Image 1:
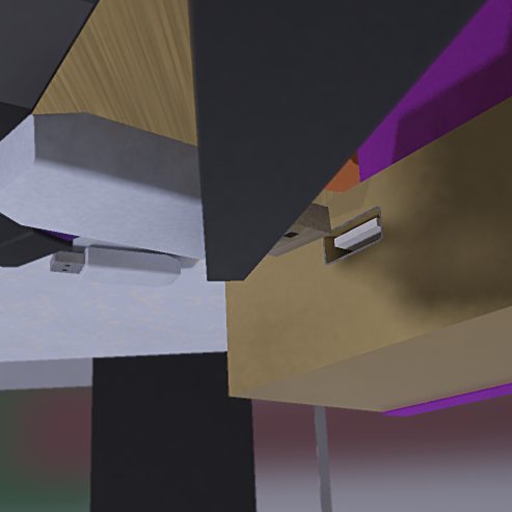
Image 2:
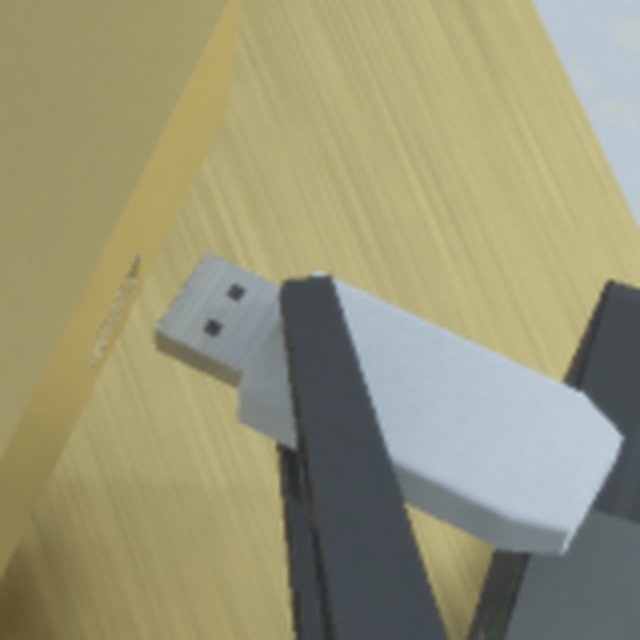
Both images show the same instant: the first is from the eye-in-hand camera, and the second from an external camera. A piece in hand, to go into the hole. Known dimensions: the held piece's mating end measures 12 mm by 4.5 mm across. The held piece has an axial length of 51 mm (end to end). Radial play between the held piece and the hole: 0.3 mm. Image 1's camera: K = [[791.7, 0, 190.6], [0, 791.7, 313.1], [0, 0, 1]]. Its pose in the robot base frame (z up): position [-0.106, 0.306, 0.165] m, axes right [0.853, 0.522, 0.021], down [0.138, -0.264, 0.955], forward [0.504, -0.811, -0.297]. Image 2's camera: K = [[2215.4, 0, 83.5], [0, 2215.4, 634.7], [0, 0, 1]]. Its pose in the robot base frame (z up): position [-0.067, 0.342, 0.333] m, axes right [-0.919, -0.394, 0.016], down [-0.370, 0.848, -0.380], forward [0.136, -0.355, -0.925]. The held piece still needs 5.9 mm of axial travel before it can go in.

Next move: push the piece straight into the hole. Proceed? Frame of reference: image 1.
No. Swing the piece's back end 8.5° away from the camera, pivoting on its leading end. Move the piece 1.2 mm up in the image and 4.8 mm toward the camera. Then slide it straight in.
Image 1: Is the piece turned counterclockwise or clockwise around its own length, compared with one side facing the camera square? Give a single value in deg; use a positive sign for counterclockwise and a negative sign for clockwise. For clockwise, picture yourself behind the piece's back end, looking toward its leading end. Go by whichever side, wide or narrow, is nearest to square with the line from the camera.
28.9
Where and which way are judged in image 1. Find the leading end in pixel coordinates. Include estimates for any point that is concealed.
[302, 232]
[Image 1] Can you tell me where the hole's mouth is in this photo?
[351, 236]
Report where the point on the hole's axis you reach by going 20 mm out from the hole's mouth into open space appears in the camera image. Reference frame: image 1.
[247, 211]
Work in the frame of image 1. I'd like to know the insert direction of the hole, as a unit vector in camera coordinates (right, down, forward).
[0.85, 0.14, 0.50]
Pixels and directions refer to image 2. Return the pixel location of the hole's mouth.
[116, 309]
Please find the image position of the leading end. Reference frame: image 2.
[180, 300]
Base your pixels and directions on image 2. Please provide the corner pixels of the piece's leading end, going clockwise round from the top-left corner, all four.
[206, 249], [206, 272], [154, 350], [153, 329]
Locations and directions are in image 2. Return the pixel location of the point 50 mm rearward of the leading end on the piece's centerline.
[584, 492]
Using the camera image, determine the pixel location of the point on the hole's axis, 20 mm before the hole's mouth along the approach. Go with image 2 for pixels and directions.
[282, 372]
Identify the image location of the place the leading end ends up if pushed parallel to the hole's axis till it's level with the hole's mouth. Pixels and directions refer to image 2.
[132, 282]
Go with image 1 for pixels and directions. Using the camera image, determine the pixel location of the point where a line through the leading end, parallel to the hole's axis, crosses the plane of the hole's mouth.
[330, 239]
